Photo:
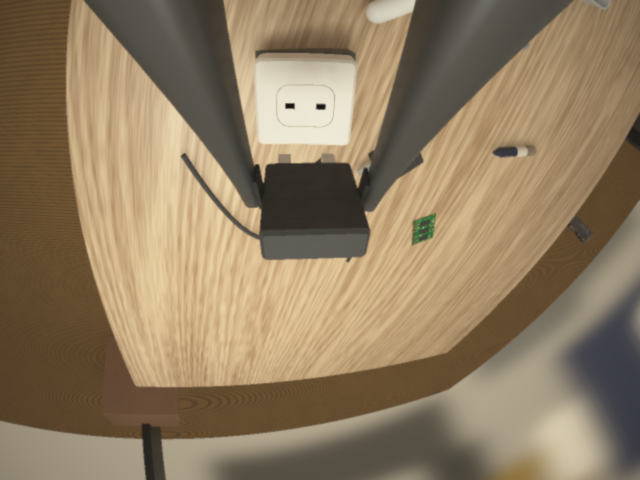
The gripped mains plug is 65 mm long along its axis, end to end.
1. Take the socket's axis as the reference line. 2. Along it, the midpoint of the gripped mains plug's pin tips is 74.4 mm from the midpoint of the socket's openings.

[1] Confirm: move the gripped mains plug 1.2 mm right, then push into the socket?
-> No. That move goes the wrong way. Swing the gripped mains plug's back end 3° left, pivoting on its leading end. Move the gripped mains plug 1.2 mm left. Then push it straight in.

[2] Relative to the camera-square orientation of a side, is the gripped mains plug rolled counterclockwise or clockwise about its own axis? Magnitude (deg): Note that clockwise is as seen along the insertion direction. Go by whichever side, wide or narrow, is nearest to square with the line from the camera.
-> 6° clockwise
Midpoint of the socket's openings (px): (305, 106)
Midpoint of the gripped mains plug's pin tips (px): (306, 156)
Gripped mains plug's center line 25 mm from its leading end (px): (308, 183)
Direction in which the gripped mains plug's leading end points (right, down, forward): [-0.08, -0.70, 0.71]
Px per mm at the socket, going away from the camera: 1.3
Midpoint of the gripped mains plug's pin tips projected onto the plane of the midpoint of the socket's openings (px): (307, 106)
